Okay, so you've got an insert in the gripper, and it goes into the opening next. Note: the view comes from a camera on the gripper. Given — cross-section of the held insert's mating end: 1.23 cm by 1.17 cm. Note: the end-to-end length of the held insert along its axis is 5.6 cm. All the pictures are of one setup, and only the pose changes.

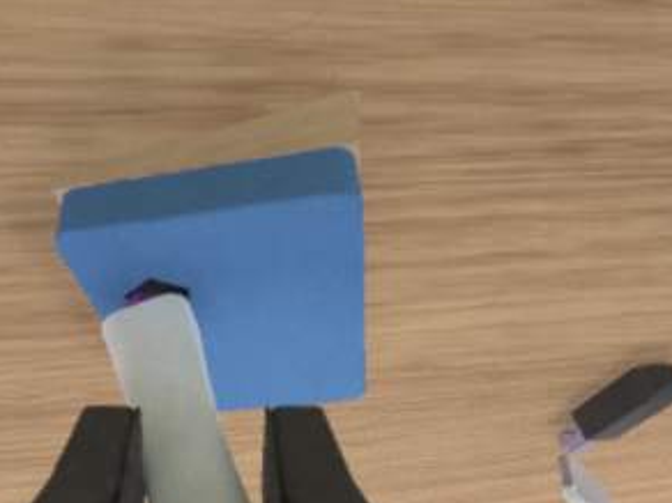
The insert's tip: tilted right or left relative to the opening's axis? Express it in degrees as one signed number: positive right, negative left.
-14.8
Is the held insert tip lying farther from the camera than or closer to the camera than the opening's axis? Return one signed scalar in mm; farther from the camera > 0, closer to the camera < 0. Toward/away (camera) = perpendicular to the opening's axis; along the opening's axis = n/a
2
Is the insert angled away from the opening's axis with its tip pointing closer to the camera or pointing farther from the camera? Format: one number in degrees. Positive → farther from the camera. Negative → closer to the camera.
7.4
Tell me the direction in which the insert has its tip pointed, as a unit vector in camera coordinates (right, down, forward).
[-0.27, -0.77, 0.58]

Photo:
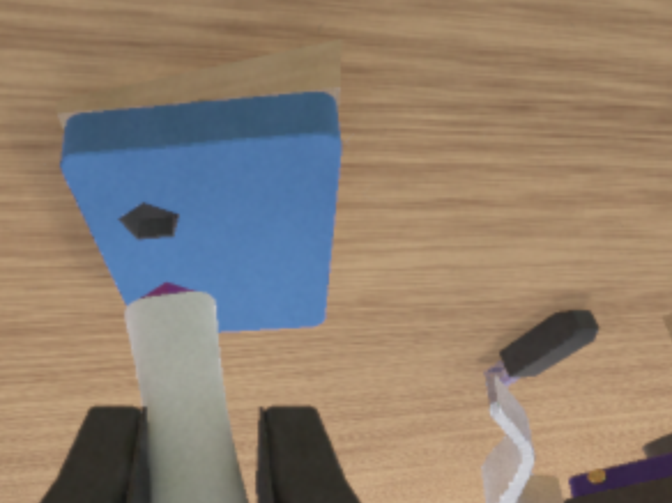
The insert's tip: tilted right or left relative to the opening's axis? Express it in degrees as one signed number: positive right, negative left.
-7.8
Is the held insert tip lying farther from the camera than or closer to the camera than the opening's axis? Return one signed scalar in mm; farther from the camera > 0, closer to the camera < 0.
-4
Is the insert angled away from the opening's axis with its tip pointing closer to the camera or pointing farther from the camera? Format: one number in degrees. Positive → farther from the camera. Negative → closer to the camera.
8.3
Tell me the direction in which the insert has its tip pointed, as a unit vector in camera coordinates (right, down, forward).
[-0.16, -0.82, 0.55]

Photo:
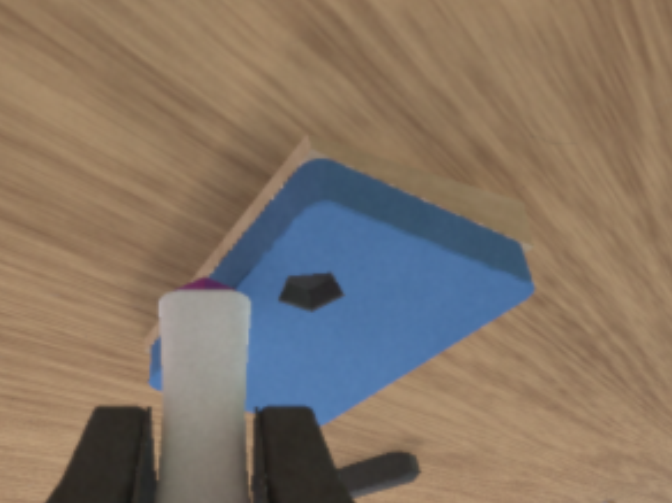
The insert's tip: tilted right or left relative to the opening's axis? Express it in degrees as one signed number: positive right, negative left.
-0.6
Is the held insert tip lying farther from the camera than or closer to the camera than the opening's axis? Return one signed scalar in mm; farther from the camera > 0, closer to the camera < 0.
-3
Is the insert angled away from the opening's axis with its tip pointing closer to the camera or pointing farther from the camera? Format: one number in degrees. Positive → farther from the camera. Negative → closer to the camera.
-0.3
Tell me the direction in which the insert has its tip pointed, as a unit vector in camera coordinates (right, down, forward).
[0.00, -0.85, 0.52]

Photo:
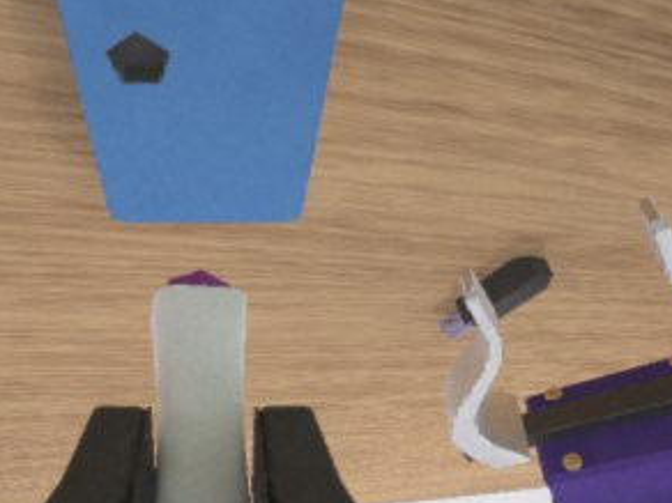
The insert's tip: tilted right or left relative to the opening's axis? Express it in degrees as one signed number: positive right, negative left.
-1.5
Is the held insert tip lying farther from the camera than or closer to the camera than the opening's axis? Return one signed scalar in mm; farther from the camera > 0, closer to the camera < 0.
12
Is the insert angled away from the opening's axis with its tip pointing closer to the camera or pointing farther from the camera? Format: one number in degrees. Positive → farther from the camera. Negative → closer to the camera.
0.6
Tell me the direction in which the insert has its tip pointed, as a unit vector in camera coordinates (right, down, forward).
[-0.03, -0.89, 0.45]

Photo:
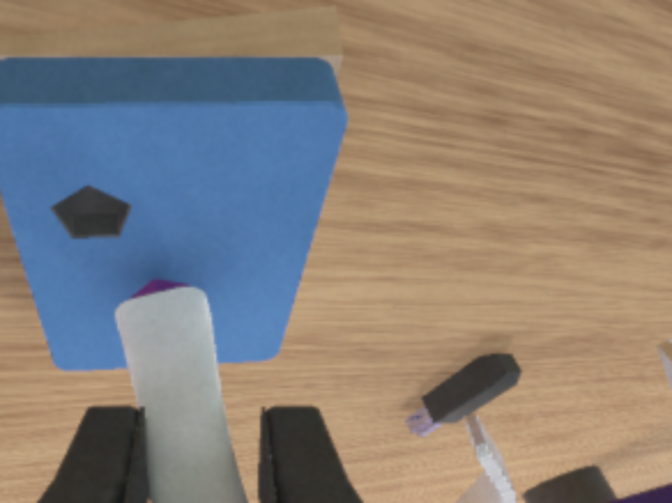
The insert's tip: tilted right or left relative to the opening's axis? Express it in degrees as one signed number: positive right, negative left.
-5.8
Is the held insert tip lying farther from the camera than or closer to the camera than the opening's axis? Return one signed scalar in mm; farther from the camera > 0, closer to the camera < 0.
20
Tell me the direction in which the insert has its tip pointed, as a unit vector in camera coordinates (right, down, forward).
[-0.20, -0.84, 0.50]
